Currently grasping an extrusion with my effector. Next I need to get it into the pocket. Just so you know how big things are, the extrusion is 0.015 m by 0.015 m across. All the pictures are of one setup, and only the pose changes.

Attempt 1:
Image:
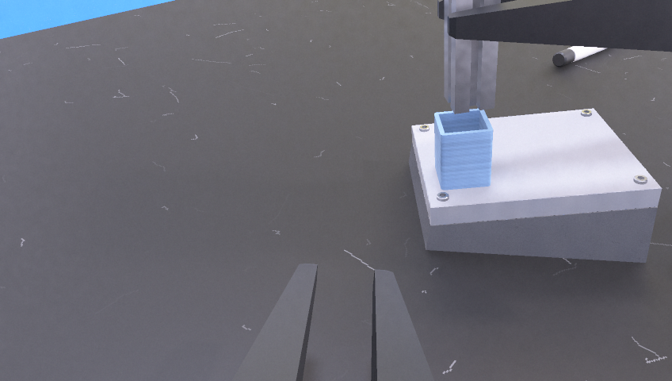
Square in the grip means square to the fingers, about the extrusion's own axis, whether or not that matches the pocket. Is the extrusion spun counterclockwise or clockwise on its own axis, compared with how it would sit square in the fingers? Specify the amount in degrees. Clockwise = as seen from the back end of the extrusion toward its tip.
counterclockwise, 4°

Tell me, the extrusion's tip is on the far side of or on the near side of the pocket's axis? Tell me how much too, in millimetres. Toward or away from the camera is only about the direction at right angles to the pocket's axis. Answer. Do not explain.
far side, 3 mm

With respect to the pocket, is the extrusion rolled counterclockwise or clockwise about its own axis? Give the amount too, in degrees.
counterclockwise, 6°
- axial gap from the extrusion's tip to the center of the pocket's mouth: 7 mm

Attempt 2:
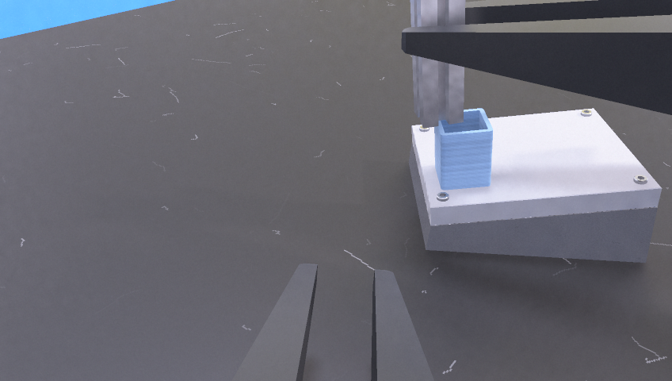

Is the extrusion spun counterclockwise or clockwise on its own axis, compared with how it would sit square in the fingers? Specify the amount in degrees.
counterclockwise, 26°

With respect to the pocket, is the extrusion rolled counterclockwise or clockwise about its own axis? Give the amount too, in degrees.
counterclockwise, 8°
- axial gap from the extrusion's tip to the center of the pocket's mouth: 3 mm

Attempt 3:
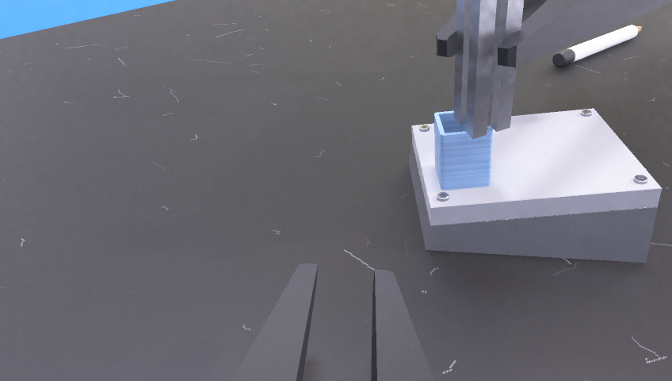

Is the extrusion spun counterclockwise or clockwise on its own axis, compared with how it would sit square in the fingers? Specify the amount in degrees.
clockwise, 32°

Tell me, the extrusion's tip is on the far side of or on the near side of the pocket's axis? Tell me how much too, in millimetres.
near side, 5 mm

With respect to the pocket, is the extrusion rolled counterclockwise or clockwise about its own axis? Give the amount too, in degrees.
counterclockwise, 18°
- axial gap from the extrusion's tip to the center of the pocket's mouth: 2 mm
